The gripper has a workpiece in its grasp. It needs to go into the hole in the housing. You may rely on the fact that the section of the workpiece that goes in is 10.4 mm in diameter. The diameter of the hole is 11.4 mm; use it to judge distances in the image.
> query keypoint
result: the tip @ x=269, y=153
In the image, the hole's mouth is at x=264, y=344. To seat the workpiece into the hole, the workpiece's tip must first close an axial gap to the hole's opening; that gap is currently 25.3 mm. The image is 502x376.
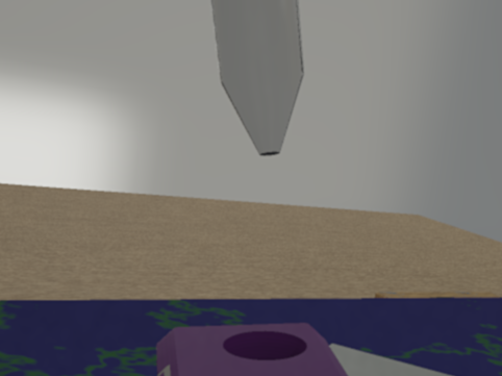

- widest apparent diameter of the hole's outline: 84 px
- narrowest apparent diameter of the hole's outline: 29 px
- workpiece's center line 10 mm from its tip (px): x=261, y=72
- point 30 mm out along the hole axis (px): x=268, y=116
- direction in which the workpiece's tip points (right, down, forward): [0.10, 0.92, 0.37]
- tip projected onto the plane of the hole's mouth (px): x=266, y=340

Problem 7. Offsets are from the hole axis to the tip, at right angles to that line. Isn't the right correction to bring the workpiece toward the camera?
Yes

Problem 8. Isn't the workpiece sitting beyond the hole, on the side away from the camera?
Yes

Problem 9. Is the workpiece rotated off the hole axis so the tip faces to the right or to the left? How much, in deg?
7° right

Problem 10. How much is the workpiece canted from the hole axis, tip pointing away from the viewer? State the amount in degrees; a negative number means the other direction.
4

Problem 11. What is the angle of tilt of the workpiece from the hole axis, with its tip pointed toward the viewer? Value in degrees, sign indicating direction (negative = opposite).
-4
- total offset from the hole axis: 1.7 mm
